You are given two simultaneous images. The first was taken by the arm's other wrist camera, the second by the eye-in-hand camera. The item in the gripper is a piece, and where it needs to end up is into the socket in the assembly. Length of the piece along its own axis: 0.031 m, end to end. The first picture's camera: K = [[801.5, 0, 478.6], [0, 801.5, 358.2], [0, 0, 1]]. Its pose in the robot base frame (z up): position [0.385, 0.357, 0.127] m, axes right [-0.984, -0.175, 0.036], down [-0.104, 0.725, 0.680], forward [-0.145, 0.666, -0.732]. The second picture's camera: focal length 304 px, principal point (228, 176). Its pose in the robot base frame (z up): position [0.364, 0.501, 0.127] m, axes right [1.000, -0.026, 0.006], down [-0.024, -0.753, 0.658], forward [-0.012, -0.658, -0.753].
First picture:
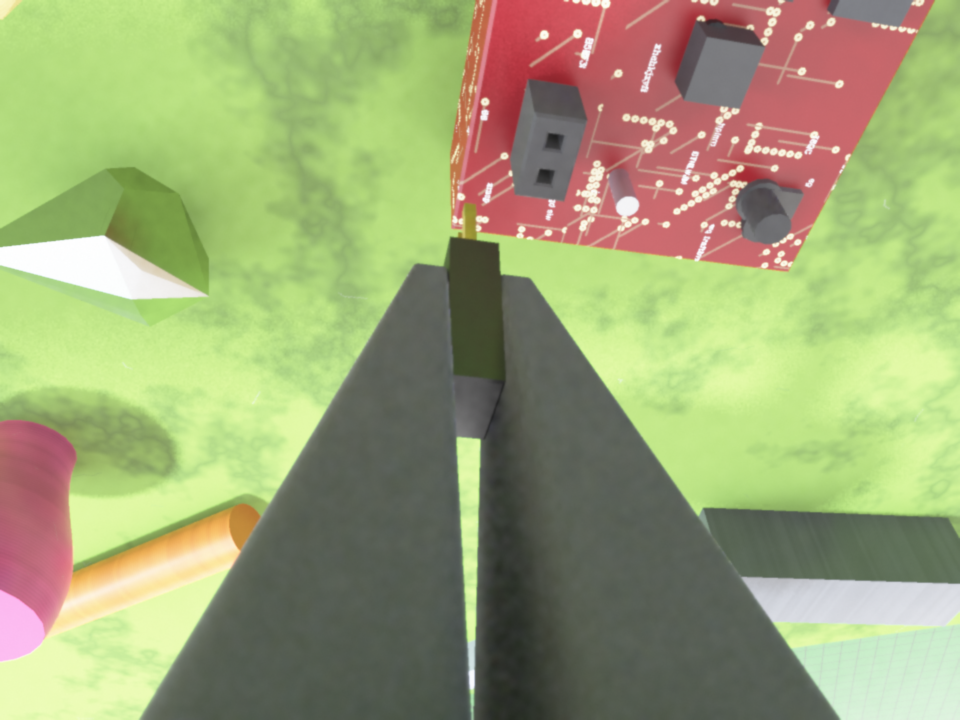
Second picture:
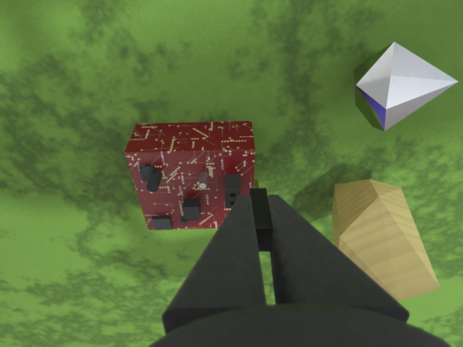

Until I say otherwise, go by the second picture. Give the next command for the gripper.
Tilt the piece's back end 8° farther from the camera, pivoting on its leading end. Shift the piece 10.0 mm left and 9.2 mm farther from the camera. Then slide it straight in.
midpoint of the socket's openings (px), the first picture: (550, 160)
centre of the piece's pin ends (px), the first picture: (465, 222)
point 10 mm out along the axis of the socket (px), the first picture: (558, 202)
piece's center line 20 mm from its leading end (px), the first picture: (467, 335)
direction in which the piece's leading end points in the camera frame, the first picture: [-0.02, -0.77, 0.63]
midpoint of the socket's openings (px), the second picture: (232, 199)
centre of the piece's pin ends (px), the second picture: (255, 185)
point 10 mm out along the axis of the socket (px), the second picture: (233, 217)
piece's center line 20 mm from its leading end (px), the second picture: (259, 218)
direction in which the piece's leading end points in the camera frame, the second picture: [0.00, -0.55, 0.84]
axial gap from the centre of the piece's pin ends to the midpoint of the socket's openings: 1.9 mm
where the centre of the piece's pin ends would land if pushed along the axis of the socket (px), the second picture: (255, 182)
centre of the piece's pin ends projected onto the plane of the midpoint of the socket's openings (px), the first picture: (465, 214)

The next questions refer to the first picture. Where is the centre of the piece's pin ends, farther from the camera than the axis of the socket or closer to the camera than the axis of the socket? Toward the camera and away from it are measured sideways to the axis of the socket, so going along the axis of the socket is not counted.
farther

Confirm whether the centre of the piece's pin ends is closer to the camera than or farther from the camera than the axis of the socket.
farther
